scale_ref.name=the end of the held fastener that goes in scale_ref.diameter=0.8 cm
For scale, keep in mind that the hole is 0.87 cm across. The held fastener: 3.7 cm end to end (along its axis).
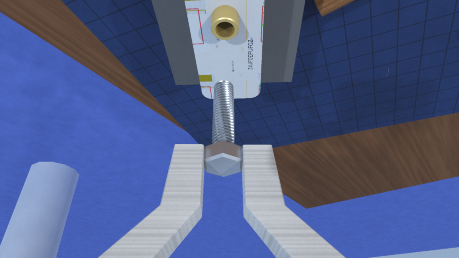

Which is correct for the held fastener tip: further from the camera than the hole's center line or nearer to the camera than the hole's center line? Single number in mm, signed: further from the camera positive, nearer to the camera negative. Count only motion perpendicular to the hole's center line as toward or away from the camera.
+1.5
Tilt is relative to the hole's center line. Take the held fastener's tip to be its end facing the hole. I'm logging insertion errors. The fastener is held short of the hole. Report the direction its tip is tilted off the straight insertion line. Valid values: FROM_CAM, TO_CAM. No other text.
FROM_CAM
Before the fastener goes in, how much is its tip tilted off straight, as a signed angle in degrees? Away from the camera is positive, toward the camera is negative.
+5°
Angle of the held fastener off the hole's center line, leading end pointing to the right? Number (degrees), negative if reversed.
-1
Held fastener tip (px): (223, 86)
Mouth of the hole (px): (225, 29)
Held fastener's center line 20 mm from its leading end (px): (223, 126)
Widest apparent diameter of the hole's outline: 19 px
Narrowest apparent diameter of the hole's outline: 16 px
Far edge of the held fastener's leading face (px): (223, 93)
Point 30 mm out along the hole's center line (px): (223, 79)
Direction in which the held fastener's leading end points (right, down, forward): [-0.01, -0.79, 0.62]
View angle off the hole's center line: 39°
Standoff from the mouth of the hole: 32.5 mm
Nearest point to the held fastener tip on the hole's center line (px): (223, 84)
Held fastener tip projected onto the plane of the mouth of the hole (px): (225, 32)
